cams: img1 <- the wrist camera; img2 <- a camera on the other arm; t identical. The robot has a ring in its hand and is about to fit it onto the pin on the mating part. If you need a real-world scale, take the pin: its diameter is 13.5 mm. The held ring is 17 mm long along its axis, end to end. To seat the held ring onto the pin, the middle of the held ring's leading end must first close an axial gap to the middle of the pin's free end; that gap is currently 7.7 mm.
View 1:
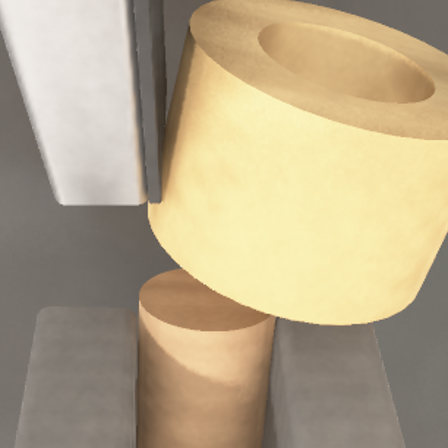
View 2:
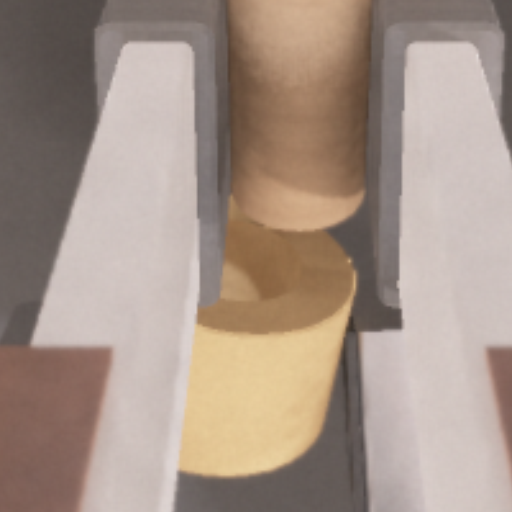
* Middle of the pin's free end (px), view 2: (297, 186)
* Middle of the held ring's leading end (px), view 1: (285, 235)
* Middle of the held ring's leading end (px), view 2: (232, 258)
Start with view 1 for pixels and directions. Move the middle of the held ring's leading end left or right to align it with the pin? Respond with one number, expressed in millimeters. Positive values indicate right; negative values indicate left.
-6.8
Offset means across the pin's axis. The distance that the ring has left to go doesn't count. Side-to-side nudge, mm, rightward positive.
-6.8 mm
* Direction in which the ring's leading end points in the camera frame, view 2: [0.18, -0.88, -0.43]
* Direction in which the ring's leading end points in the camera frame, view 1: [-0.23, 0.78, 0.58]
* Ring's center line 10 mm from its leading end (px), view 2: (217, 337)
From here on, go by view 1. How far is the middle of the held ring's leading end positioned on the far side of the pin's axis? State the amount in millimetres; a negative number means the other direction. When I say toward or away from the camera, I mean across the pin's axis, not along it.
-1.4
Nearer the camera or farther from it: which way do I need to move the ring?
Farther from it.
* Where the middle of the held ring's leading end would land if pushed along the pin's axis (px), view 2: (231, 200)
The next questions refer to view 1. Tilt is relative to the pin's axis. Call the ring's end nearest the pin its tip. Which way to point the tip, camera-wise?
Toward the camera.
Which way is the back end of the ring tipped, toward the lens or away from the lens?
Toward the lens
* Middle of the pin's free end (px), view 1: (207, 297)
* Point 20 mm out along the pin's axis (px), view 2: (296, 329)
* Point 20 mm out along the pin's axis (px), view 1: (220, 94)
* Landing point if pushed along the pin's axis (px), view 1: (277, 309)
